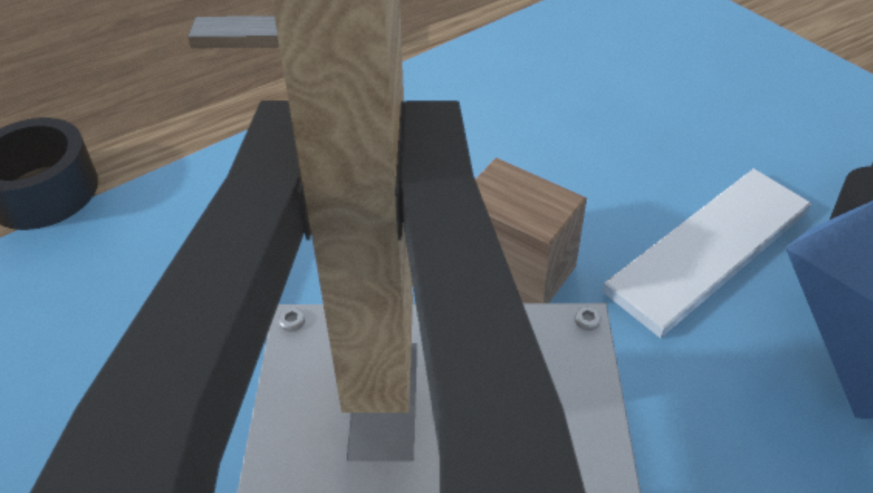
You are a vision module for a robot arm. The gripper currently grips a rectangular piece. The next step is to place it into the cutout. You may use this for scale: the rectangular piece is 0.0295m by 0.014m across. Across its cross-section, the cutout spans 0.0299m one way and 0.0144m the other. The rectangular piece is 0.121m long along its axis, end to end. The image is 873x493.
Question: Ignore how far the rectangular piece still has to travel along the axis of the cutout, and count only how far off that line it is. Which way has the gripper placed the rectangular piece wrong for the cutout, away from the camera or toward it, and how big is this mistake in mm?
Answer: Away from the camera, 5.0 mm.
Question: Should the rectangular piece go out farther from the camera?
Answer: No
